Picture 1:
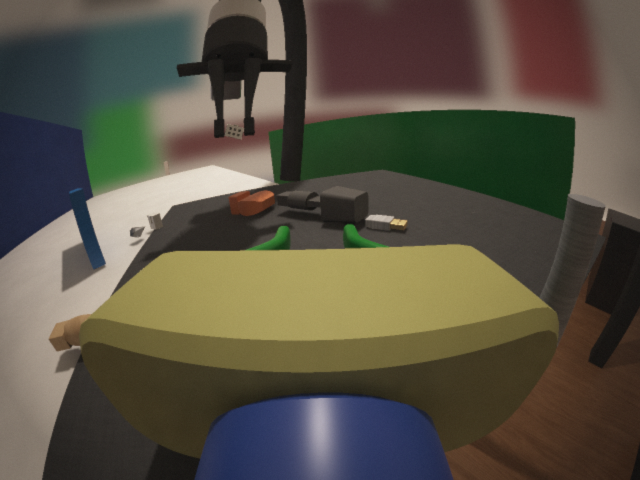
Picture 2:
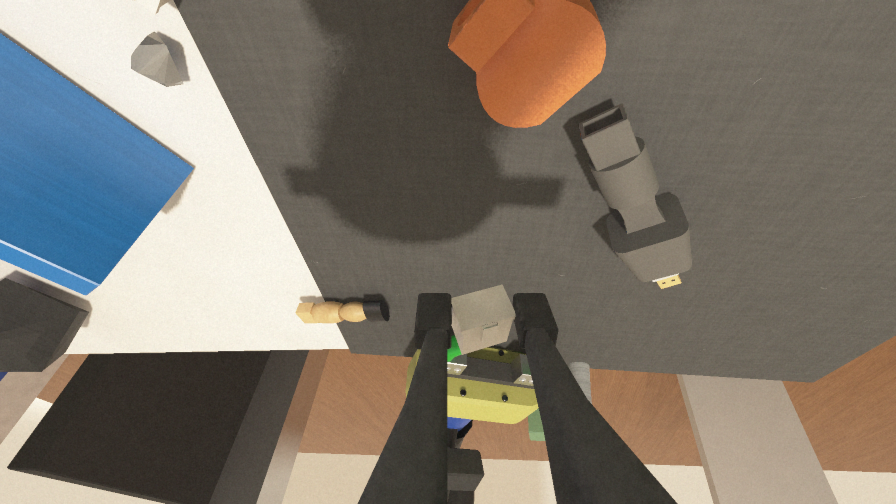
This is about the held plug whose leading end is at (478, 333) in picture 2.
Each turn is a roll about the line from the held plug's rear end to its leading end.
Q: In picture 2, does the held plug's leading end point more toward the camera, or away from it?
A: away
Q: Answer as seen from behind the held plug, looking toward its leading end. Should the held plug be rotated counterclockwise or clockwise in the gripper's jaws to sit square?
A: clockwise
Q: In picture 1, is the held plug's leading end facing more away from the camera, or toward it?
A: toward
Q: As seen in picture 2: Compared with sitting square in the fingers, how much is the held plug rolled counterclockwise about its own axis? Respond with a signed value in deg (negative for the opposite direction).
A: +17
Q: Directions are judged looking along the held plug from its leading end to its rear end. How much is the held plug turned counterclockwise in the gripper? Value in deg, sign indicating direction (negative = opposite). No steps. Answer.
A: -17
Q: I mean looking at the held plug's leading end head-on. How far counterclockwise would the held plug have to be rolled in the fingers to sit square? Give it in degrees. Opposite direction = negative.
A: +17
